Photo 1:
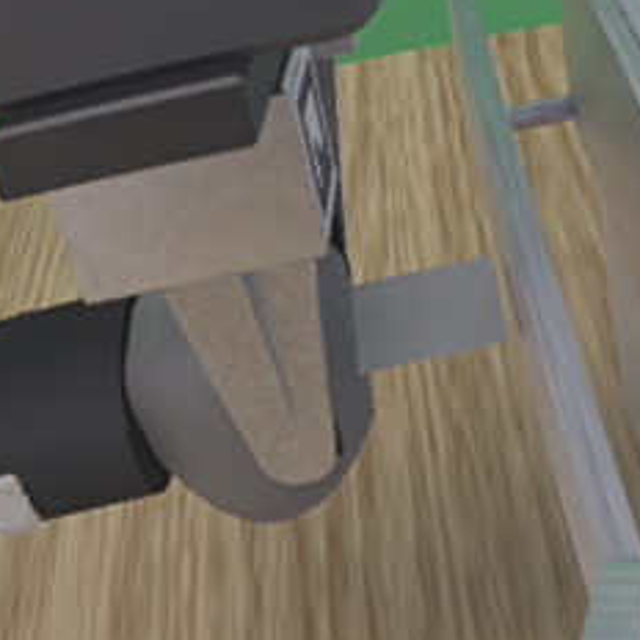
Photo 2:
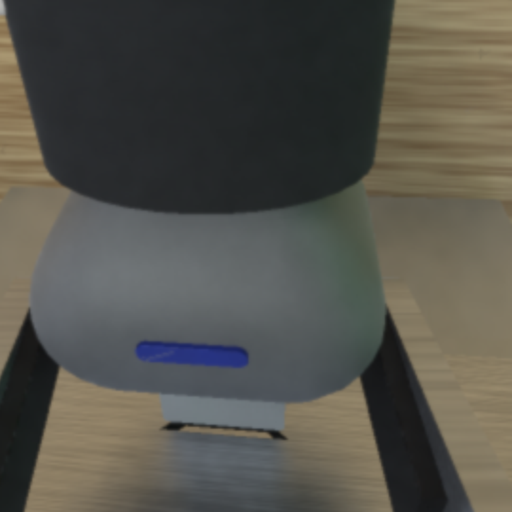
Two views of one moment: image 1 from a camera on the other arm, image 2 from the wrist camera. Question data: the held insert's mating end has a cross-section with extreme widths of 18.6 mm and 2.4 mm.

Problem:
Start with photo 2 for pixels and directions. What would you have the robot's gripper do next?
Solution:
It's lined up and straight, so slide it straight in.
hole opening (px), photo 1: (513, 299)
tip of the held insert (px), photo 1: (500, 302)
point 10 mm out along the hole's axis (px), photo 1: (440, 315)
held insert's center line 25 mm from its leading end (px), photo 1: (320, 343)
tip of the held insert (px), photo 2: (224, 418)
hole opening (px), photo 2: (224, 425)
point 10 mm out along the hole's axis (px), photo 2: (221, 386)
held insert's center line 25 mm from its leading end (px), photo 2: (216, 308)
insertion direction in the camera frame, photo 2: [0.06, 0.82, 0.57]
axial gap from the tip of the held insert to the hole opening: 1.7 mm
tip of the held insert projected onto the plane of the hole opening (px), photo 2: (224, 425)
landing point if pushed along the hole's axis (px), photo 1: (513, 299)
